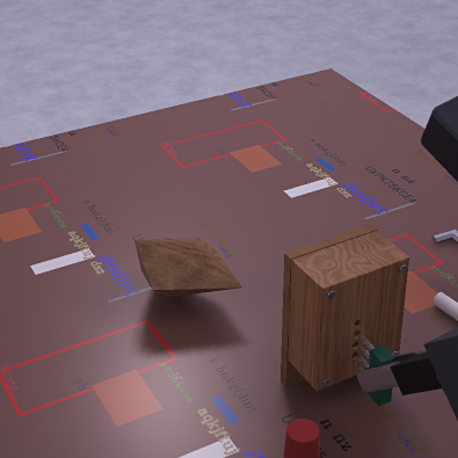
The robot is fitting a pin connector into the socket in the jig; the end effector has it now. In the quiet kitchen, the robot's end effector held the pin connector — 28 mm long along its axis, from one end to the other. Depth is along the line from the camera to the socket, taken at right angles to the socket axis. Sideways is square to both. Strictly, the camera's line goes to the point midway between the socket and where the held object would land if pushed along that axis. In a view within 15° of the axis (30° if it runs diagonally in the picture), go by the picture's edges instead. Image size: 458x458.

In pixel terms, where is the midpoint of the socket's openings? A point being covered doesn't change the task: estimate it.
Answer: (356, 339)
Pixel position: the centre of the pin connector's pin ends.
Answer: (360, 353)
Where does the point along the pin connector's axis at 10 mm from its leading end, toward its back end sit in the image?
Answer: (369, 363)
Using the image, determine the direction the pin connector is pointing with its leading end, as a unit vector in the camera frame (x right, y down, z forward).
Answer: [-0.43, -0.43, 0.80]
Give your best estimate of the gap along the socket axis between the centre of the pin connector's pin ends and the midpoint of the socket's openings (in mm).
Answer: 5 mm
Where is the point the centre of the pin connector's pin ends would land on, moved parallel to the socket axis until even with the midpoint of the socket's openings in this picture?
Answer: (356, 348)
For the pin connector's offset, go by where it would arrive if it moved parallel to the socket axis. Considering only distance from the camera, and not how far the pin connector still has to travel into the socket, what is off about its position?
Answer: It is too far from the camera
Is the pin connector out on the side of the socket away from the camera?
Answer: Yes
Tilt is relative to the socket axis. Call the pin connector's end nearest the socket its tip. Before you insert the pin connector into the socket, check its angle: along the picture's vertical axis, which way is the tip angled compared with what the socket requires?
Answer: Up
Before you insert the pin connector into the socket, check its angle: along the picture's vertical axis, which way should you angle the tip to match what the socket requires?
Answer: Down
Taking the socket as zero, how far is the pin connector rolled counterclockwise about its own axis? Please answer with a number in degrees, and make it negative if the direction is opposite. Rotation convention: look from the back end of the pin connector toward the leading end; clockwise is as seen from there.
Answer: 1
